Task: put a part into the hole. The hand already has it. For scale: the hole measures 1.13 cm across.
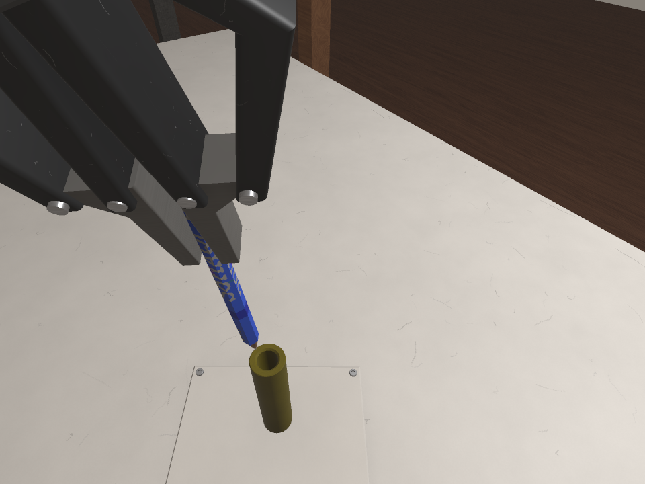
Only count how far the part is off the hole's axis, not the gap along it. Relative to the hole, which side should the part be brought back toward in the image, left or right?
Right
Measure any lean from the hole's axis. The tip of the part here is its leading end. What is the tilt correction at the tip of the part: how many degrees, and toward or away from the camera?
3° toward the camera
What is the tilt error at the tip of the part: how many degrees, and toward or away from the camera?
3° away from the camera
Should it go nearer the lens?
Yes
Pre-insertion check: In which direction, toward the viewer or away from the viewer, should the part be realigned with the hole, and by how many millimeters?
Toward the viewer, 3.4 mm
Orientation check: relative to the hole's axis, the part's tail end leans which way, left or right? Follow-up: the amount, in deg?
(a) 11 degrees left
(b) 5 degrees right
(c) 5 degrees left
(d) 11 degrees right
c
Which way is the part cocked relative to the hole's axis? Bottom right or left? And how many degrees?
right, 5 degrees
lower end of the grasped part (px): x=255, y=348
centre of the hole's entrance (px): x=267, y=359
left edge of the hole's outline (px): x=256, y=362
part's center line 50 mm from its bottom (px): x=233, y=294
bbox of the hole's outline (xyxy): [256, 349, 278, 369]
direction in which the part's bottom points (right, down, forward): [0.07, 0.66, 0.75]
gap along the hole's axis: 7.3 mm
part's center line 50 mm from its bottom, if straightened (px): x=242, y=287
